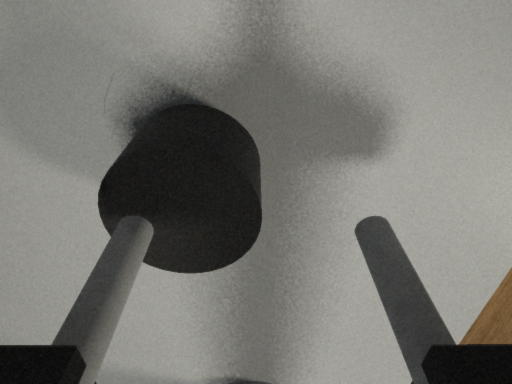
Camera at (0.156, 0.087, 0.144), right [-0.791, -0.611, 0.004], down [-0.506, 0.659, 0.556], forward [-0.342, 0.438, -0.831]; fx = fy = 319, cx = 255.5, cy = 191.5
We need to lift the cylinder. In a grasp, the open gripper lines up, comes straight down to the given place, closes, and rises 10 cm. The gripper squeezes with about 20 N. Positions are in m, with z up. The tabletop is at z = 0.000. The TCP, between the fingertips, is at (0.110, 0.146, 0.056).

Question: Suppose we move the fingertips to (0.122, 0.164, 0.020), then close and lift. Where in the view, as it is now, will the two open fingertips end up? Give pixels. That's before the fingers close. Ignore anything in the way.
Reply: (133, 189) and (288, 189)

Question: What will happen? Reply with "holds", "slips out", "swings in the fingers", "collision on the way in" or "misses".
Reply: collision on the way in

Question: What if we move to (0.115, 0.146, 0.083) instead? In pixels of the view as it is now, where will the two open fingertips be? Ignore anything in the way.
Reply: (113, 280) and (366, 280)

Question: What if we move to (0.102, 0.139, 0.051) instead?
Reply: (187, 217) and (381, 217)

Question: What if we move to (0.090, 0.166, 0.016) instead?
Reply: (192, 219) and (333, 219)

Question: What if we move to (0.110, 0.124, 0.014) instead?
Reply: (203, 133) and (367, 134)

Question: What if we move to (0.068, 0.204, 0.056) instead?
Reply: (176, 341) and (324, 341)
